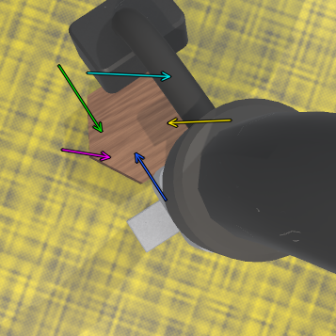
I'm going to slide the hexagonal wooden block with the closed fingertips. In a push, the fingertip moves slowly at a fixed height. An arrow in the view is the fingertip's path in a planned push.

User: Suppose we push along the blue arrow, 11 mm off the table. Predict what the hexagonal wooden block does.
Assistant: It slides, and turns clockwise by about 5° (seen from above).

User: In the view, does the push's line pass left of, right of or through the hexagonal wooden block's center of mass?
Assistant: Left of it

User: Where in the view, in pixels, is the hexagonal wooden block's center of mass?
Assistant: (138, 125)

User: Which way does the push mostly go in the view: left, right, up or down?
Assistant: up
